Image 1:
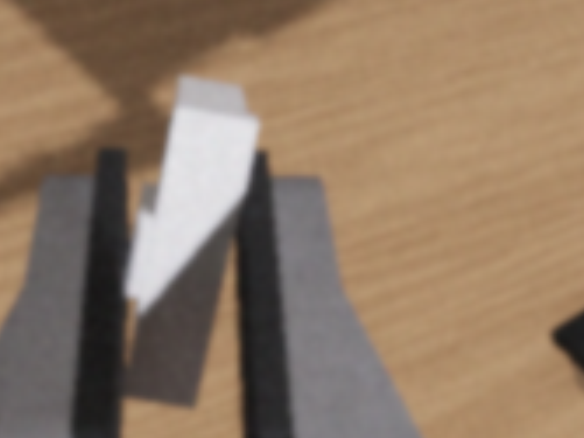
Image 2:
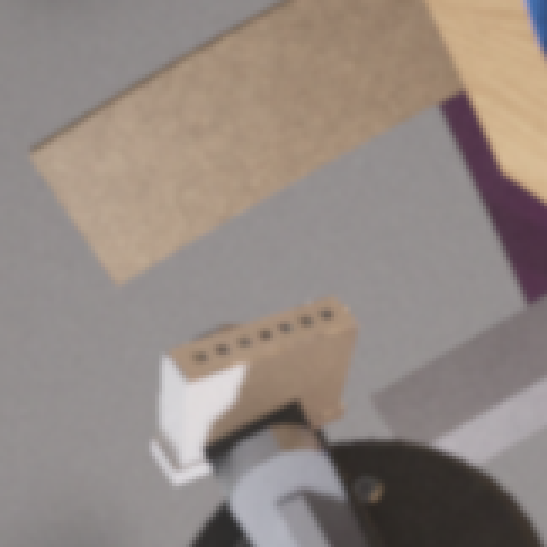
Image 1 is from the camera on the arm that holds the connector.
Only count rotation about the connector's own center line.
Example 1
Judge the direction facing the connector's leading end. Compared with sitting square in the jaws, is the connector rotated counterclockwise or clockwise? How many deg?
Counterclockwise, 10°

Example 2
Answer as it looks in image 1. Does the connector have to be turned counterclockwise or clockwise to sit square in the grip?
Counterclockwise

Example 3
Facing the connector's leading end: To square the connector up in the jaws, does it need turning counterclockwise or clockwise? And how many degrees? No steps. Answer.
Clockwise, 10°

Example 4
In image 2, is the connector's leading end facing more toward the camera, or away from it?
Toward
